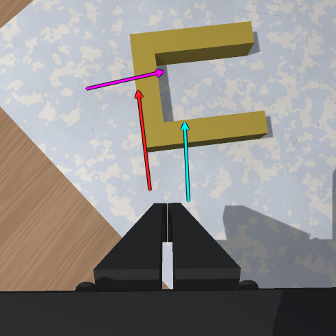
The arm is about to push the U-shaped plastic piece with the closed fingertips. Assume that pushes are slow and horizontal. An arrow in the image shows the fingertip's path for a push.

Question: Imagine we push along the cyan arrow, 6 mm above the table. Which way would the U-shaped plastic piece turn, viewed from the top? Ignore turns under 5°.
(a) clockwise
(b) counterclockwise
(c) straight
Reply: c
